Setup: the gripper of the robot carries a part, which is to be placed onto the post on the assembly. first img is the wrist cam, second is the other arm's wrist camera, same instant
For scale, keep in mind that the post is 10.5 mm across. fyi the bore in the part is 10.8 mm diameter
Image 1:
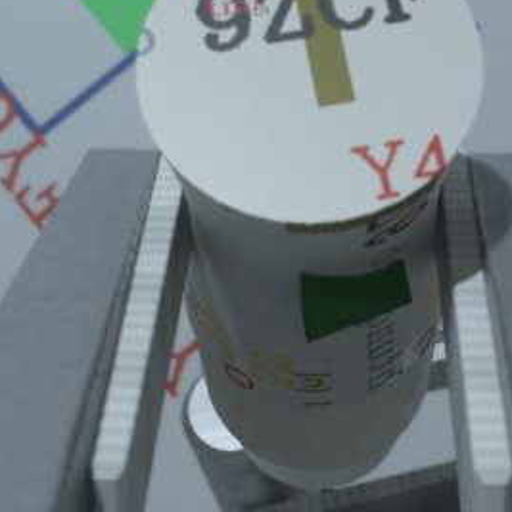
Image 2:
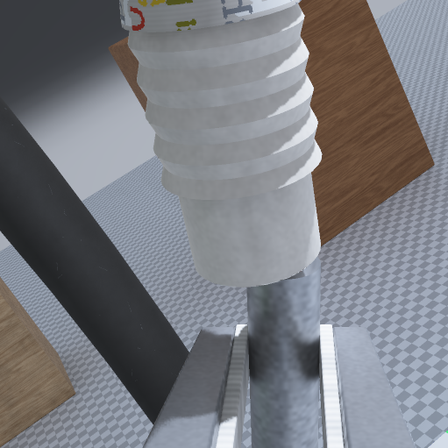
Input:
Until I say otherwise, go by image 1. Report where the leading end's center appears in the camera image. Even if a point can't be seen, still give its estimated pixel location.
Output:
(318, 399)
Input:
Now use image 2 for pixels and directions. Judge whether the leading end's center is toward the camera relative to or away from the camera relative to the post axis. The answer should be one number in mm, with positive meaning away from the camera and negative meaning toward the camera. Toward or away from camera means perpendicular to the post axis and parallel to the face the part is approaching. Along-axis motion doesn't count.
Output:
-8
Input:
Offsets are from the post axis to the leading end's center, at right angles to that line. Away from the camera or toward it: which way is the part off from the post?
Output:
toward
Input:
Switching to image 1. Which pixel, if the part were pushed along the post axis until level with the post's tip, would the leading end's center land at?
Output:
(323, 417)
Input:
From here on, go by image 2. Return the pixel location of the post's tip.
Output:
(283, 256)
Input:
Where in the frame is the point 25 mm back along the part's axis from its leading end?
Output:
(222, 59)
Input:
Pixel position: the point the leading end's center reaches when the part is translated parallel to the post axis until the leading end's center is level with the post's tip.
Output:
(258, 282)
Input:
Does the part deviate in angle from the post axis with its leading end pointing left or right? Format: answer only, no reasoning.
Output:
Right
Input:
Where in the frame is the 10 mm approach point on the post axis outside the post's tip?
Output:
(282, 189)
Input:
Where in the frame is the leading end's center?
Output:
(257, 254)
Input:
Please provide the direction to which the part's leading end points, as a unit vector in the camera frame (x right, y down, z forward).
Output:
[0.13, 0.88, 0.46]
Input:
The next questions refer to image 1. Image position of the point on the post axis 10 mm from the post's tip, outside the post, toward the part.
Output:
(216, 359)
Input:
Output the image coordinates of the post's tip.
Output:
(234, 405)
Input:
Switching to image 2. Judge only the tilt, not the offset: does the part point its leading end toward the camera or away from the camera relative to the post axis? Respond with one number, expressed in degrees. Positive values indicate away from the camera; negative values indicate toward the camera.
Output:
+5
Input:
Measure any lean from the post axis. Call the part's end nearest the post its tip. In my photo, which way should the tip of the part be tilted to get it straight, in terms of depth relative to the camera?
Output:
Toward the camera
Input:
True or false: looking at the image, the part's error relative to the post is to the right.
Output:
False
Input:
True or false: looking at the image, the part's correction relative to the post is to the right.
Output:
True
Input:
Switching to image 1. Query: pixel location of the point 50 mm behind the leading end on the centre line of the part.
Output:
(312, 162)
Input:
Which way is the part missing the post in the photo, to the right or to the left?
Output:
It's missing it to the right.
